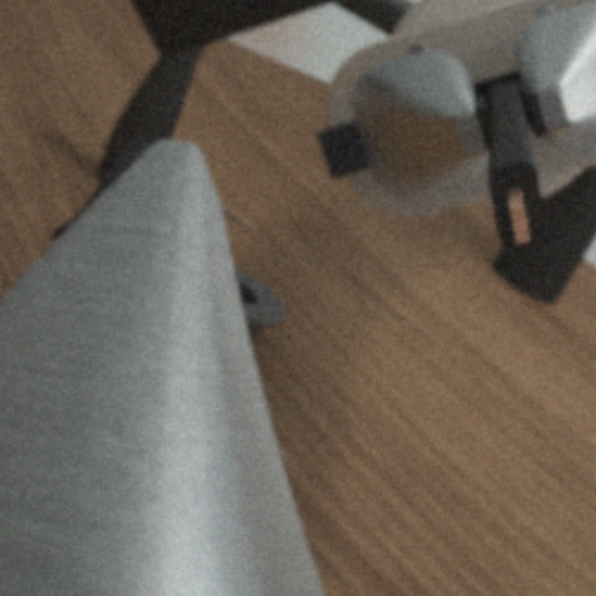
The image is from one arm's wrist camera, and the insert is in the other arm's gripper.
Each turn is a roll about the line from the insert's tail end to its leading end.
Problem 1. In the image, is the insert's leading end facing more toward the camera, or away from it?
toward

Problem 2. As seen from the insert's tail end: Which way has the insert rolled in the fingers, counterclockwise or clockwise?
counterclockwise

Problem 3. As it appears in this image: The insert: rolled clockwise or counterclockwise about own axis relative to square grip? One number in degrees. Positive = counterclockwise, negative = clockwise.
-7
